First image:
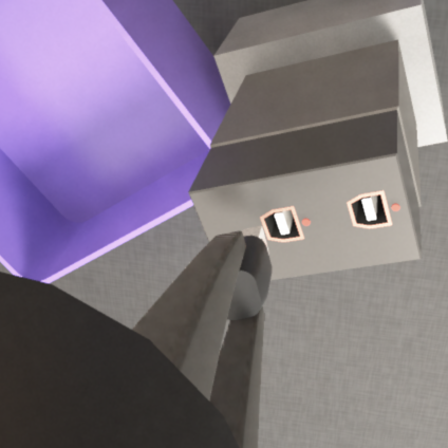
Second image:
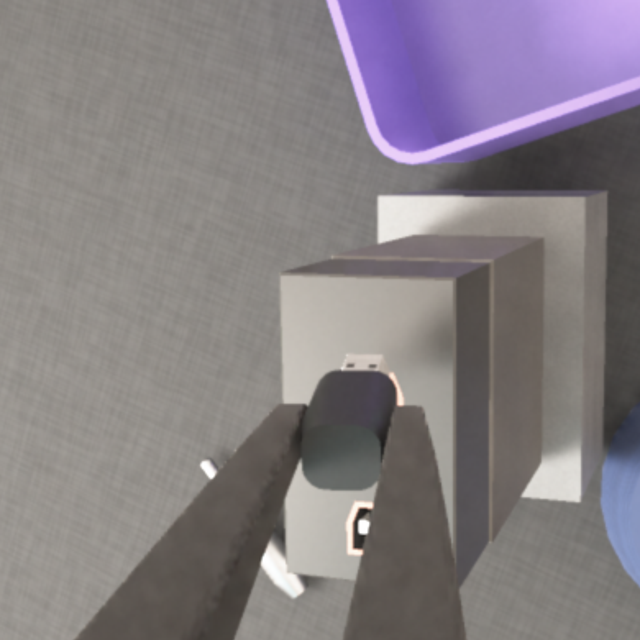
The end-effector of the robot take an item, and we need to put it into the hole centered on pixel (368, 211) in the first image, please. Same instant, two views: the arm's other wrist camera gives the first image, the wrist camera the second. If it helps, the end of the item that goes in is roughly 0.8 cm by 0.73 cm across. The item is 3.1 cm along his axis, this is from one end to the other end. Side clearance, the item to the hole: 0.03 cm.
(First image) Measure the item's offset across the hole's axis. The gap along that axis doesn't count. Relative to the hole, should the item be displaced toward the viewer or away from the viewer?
Toward the viewer
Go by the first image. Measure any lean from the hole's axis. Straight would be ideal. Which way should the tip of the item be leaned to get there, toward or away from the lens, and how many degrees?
Toward the lens, 15.7°
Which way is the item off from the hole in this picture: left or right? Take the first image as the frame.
left
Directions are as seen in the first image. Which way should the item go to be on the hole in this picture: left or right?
right
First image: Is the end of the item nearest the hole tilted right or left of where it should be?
left
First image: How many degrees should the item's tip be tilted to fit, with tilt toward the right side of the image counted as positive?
2.5°
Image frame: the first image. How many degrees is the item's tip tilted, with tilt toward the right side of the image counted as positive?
-2.5°
